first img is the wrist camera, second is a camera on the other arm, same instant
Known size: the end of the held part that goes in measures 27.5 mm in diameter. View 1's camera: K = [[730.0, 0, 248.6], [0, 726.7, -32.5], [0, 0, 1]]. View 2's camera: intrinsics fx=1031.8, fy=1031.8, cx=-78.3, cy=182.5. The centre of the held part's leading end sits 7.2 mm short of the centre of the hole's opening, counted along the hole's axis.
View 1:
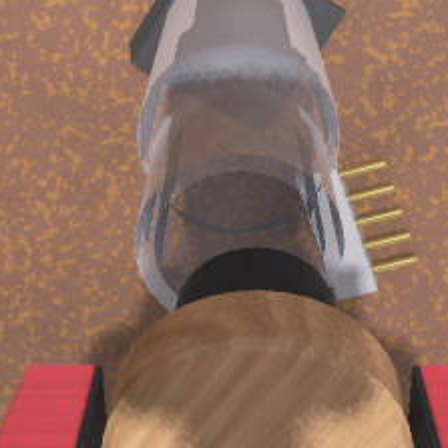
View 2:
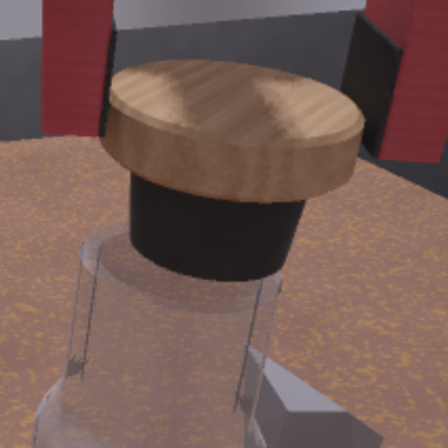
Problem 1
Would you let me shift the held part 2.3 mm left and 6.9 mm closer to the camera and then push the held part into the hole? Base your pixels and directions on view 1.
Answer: Yes. It's already straight, so go ahead.
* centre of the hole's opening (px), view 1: (239, 247)
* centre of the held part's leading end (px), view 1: (255, 314)
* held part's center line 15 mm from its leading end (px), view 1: (256, 396)
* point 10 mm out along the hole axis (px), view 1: (240, 289)
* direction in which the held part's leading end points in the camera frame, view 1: [0.00, -0.29, 0.96]
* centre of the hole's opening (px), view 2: (179, 263)
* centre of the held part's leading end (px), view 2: (206, 244)
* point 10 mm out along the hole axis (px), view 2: (188, 210)
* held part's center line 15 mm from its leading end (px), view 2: (220, 159)
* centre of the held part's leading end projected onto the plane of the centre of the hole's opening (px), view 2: (199, 283)
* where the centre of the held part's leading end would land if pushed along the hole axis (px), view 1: (254, 282)

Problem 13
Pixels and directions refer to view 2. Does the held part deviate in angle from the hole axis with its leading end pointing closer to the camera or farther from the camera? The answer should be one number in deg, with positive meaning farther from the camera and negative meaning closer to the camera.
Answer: +2

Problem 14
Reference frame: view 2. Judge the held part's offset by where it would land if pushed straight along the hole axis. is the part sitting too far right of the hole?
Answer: yes
